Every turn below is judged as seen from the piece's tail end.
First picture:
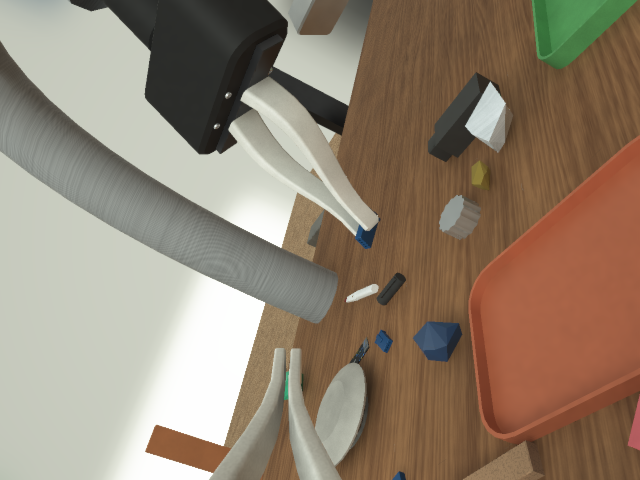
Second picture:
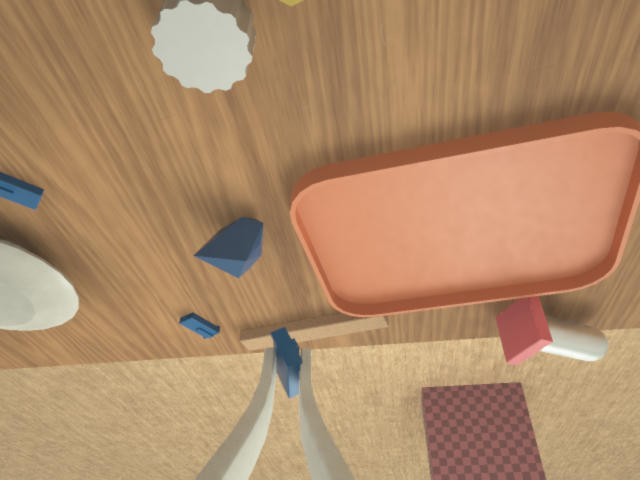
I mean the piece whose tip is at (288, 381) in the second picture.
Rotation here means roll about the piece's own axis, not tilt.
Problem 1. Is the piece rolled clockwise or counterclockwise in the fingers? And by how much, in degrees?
counterclockwise, 27°
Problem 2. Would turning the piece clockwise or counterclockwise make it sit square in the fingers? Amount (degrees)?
clockwise, 27°
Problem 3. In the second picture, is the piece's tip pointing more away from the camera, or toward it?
away
